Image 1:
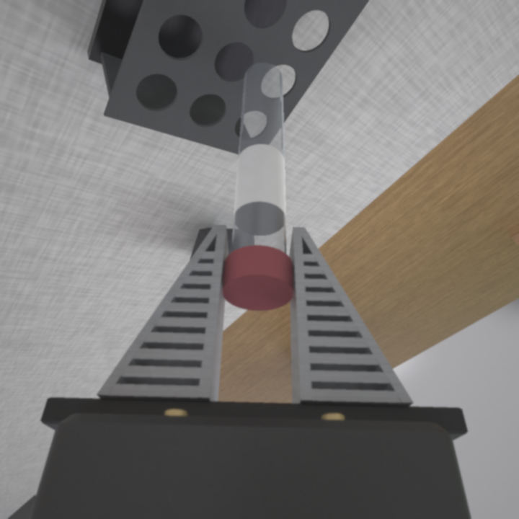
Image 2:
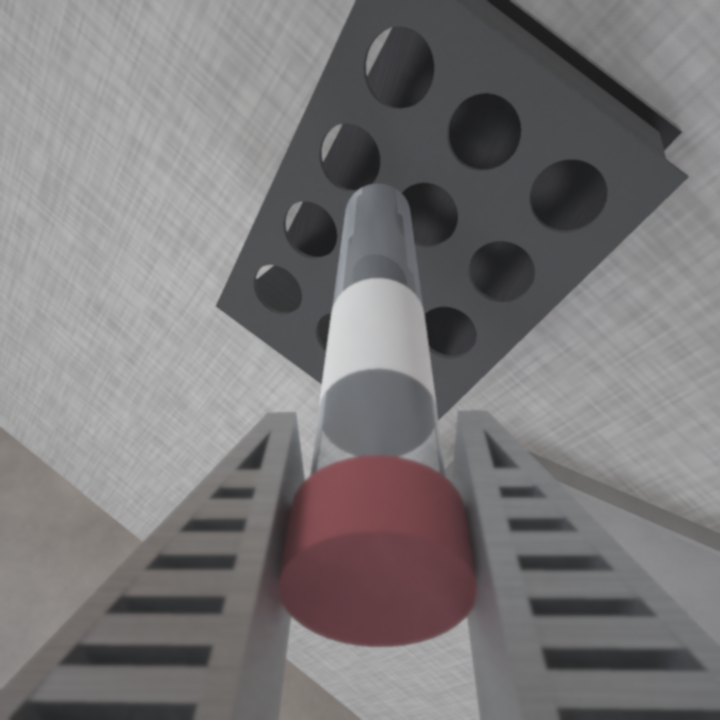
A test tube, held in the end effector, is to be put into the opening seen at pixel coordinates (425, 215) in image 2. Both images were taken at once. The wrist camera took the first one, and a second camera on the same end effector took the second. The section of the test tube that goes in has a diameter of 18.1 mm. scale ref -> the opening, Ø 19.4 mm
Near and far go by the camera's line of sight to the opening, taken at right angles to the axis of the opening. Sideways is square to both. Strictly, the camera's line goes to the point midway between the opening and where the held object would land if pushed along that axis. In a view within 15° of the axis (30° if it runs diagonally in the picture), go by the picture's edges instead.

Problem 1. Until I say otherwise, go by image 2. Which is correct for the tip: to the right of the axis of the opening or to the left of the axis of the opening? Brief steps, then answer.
Tip at (377, 214), opening at (425, 215)
Gap along the axis ≈ 12.0 mm
Pushed straight in, it lands at (391, 201)
Its miss has a component of 34.9 px to the left
Scale that way ≈ 3.27 px/mm
Offset = 34.9 / 3.27 = 10.7 mm
So: left
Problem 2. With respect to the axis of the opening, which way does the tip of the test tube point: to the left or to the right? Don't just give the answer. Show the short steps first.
Tip at (377, 214)
50 mm back along its center line: (377, 301)
If it were straight, that would be at (297, 290)
The difference has a component of 75.5 px to the right
At about 4.48 px/mm, that's 75.5 / 4.48 = 16.9 mm
Its tail end leans asin(16.9 / 50) = 20° that way, so its tip points to the left
So: left
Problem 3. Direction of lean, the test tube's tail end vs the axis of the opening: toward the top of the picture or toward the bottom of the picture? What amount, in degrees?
1° down
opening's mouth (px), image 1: (234, 62)
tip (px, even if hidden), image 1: (263, 79)
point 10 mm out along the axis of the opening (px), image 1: (240, 74)
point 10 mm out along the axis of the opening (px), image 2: (415, 227)
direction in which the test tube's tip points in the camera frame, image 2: [0.03, -0.57, 0.82]
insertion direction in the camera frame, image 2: [0.36, -0.52, 0.77]
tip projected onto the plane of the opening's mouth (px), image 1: (255, 65)
